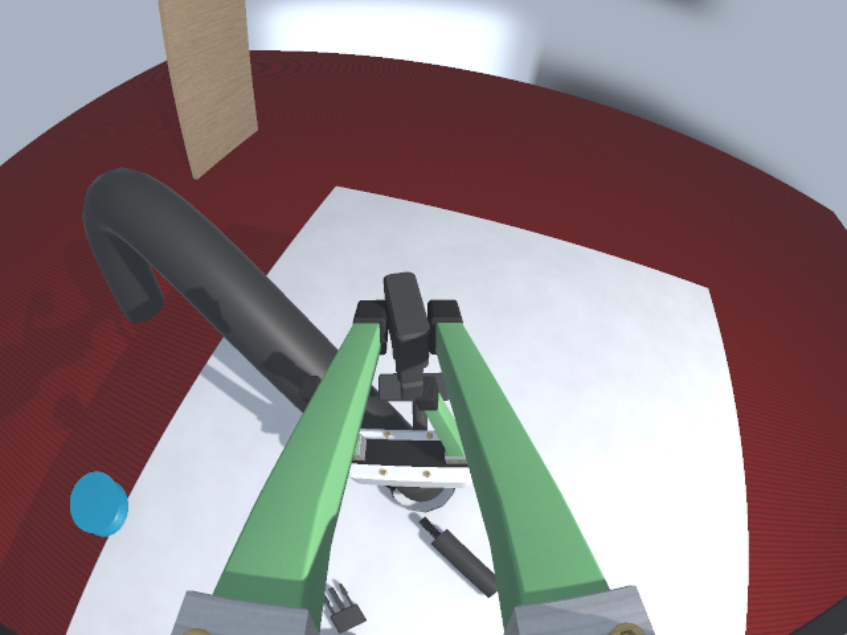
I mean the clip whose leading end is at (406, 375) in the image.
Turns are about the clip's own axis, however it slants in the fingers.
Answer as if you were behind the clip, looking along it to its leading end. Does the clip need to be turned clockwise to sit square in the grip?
Yes
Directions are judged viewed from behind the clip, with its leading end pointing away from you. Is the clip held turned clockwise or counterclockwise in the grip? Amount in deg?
Counterclockwise, 10°
